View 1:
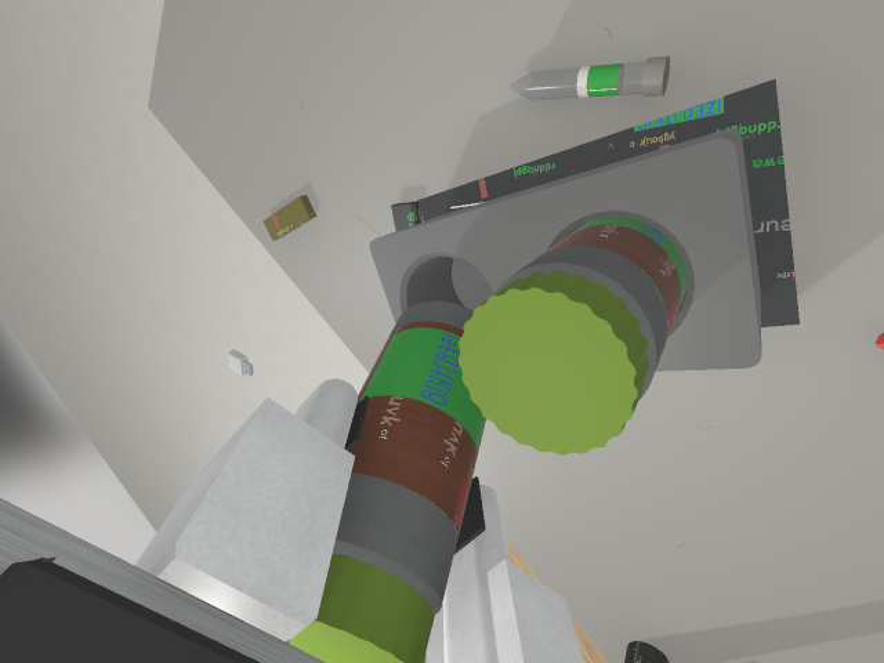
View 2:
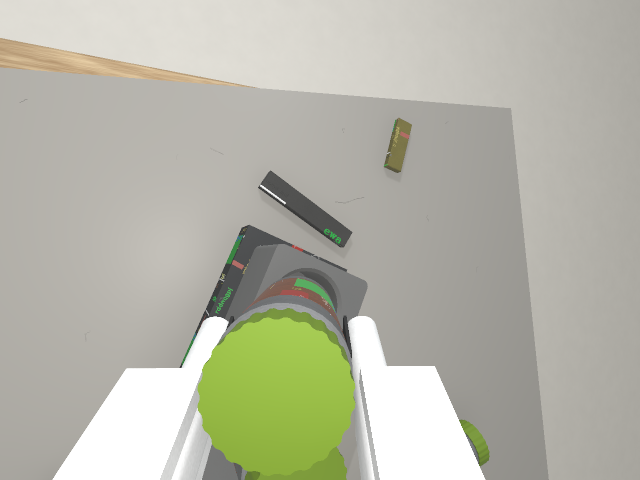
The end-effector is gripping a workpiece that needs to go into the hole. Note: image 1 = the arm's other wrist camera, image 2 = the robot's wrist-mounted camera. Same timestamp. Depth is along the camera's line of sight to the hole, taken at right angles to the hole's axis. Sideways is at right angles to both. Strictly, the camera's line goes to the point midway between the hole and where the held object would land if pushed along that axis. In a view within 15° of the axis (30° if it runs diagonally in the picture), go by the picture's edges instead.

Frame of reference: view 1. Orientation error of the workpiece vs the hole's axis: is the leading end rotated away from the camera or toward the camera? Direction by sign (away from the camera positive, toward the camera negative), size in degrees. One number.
+2
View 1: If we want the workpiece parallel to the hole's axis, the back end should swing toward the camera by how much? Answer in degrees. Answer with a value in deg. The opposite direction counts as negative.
-2
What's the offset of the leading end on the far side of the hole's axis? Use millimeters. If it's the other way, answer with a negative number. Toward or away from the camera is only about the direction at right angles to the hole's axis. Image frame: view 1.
-1
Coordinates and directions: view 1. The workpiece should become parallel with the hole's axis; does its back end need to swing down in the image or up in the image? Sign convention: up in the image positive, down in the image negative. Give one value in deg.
+22
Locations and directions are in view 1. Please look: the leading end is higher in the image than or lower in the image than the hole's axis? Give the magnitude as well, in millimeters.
10 mm lower
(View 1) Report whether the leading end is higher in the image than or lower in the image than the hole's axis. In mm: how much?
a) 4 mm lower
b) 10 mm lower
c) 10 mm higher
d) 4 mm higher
b
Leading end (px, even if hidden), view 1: (448, 341)
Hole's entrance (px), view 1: (446, 309)
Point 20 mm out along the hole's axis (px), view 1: (417, 329)
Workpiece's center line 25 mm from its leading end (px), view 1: (429, 392)
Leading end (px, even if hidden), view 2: (295, 313)
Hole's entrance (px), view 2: (306, 307)
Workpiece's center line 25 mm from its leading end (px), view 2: (293, 324)
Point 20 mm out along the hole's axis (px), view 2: (320, 313)
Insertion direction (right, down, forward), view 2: [-0.39, 0.04, 0.92]
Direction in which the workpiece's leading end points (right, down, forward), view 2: [-0.02, 0.01, 1.00]
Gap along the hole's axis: 11 mm
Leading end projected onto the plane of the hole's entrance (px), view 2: (289, 310)
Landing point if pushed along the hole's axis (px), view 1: (463, 329)
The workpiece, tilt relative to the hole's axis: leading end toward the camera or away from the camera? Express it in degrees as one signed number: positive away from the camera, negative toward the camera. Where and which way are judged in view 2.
+19
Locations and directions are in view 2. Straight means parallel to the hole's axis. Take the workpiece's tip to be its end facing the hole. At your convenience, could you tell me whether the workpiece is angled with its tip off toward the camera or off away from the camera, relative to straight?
Away
